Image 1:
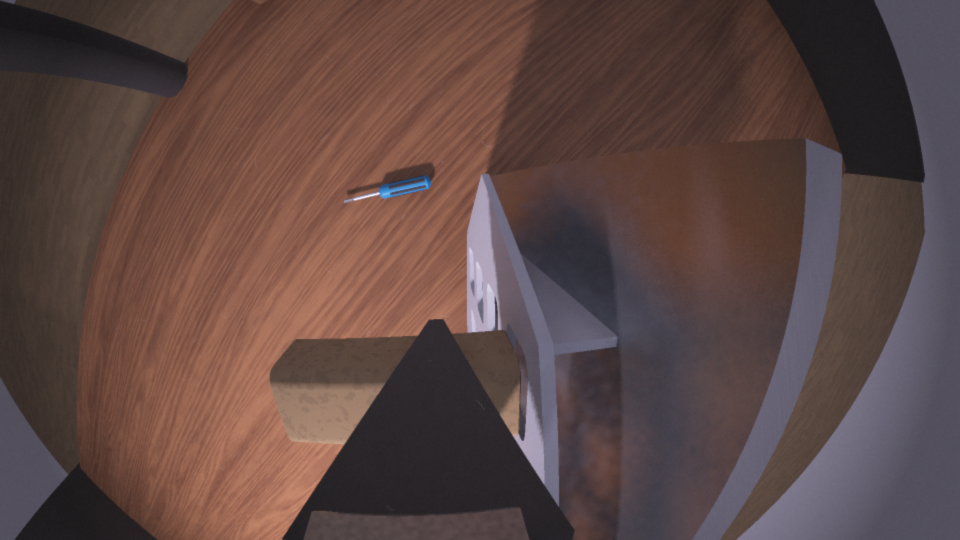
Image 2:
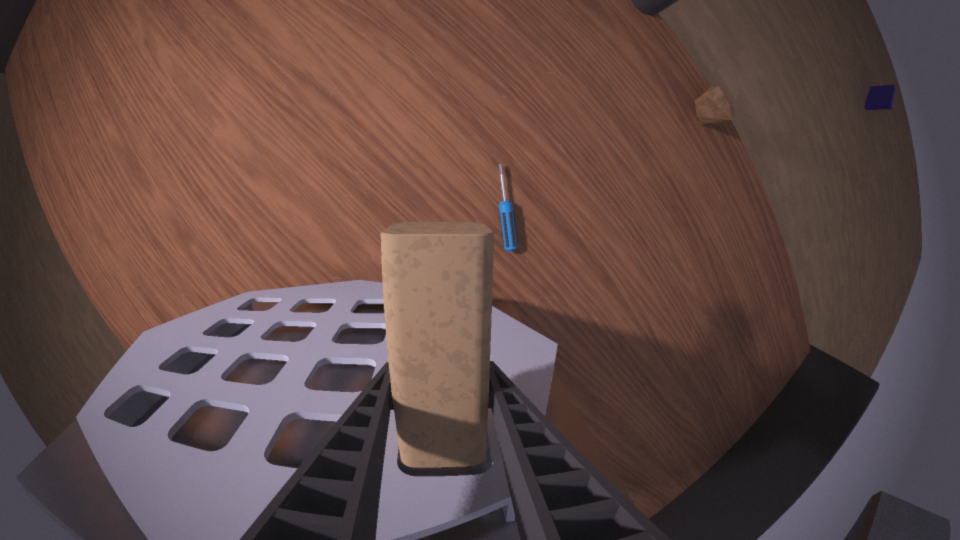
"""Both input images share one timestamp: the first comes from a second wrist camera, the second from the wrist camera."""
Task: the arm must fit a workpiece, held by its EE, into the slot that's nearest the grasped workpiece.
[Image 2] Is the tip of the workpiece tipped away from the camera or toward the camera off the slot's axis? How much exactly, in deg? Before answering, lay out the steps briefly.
If it were straight, the workpiece would be seen about 48° from end-on
It's seen about 48° from end-on
Its tail end leans 48 - 48 = 0°
Answer: 0°
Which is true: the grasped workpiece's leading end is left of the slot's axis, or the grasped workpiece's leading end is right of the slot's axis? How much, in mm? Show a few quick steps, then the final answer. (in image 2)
Tip at [442, 439], slot at [444, 443]
Gap along the axis ≈ 1.1 mm
Pushed straight in, it lands at [442, 442]
Its miss has a component of 1.6 px left
Scale that way ≈ 2.78 px/mm
Offset = 1.6 / 2.78 = 0.6 mm
Answer: 0.6 mm left
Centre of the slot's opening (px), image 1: [514, 381]
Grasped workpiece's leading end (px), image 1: [511, 381]
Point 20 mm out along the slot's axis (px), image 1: [453, 386]
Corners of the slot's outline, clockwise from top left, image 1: [505, 317], [528, 361], [524, 450], [505, 394]
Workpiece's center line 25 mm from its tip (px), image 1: [435, 387]
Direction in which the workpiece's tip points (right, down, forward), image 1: [0.99, -0.05, 0.11]
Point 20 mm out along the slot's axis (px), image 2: [442, 399]
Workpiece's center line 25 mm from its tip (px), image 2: [440, 383]
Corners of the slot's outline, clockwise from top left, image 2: [402, 416], [483, 415], [496, 473], [395, 476]
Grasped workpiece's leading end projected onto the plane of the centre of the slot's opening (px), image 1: [514, 381]
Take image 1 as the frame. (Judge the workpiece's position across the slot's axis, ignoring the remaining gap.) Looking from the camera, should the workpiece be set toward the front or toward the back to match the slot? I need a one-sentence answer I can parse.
It should be set toward the front.
